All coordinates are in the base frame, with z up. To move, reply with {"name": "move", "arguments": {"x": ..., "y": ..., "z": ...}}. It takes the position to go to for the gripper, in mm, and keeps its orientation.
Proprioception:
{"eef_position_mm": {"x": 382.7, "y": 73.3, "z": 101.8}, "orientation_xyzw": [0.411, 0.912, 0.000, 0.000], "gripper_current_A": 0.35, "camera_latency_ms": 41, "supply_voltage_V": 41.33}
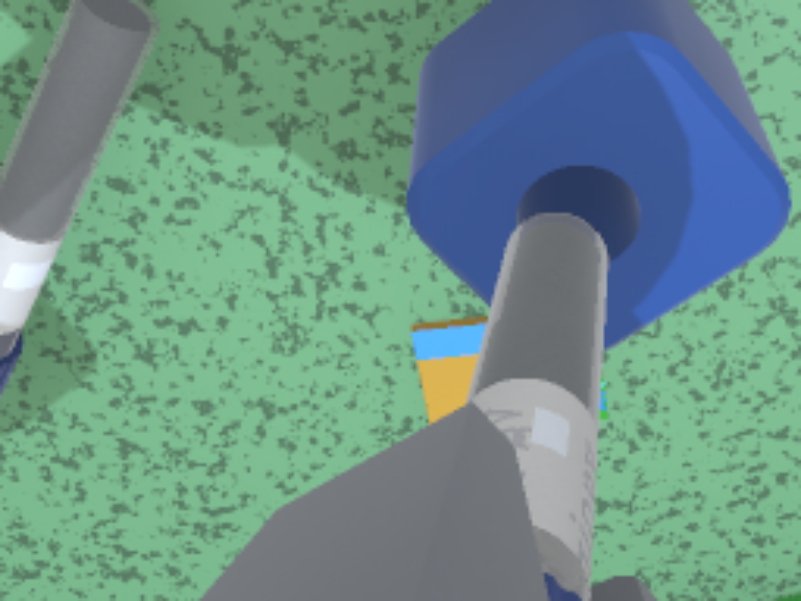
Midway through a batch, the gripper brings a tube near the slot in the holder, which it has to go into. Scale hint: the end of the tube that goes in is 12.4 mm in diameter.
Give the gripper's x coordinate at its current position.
382.7
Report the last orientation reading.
[0.411, 0.912, 0.000, 0.000]
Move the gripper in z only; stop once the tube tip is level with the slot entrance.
{"name": "move", "arguments": {"x": 382.7, "y": 73.3, "z": 93.0}}
